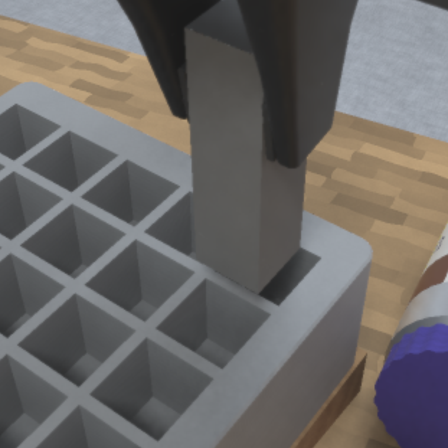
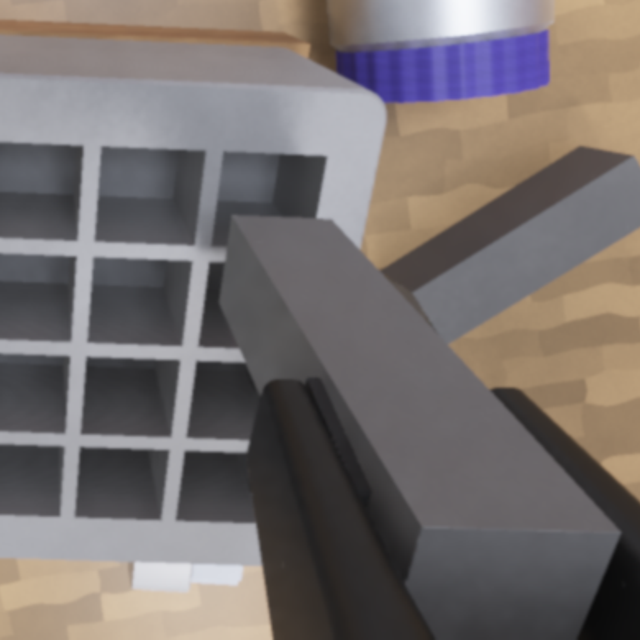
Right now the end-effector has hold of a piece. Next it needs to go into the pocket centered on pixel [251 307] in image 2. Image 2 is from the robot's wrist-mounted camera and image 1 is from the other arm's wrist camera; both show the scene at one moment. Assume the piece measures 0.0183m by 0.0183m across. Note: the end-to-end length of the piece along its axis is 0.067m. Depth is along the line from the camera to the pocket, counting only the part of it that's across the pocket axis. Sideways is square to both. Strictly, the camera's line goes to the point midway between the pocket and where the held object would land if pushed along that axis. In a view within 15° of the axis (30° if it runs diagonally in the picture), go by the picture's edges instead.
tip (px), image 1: (248, 254)
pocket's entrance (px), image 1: (213, 321)
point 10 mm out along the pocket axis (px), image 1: (213, 294)
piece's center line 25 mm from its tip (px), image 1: (249, 179)
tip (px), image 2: (273, 261)
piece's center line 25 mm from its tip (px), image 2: (325, 341)
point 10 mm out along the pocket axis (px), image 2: (266, 334)
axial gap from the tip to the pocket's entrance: 10 mm
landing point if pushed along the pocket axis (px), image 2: (258, 238)
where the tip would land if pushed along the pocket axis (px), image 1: (247, 281)
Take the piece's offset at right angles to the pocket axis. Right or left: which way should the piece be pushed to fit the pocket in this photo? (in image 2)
It should be pushed to the left.
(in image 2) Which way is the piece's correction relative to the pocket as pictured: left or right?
Left
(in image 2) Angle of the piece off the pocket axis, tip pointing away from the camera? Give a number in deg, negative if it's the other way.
-1.2
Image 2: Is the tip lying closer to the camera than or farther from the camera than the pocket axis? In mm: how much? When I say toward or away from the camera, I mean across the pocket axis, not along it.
13 mm closer
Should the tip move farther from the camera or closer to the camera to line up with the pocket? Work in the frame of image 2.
farther
